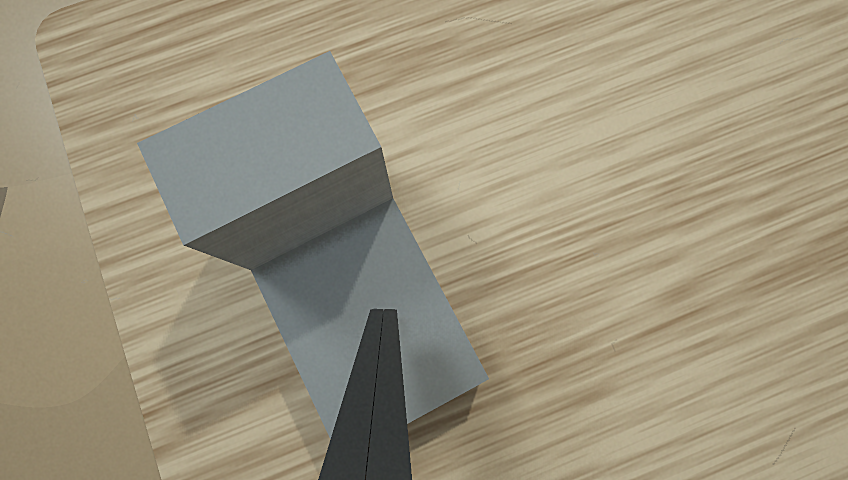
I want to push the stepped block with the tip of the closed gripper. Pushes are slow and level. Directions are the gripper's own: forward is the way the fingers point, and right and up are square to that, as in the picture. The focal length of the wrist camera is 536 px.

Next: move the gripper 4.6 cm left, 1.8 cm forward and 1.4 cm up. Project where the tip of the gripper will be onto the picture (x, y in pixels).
[205, 223]

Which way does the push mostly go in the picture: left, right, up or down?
left

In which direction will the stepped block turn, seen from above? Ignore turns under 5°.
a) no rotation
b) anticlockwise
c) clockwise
c

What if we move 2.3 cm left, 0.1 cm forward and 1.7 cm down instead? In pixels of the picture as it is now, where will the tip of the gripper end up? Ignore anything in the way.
[303, 354]

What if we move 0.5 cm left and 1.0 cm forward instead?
[368, 287]

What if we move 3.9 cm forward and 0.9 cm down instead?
[394, 238]

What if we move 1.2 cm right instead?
[432, 317]
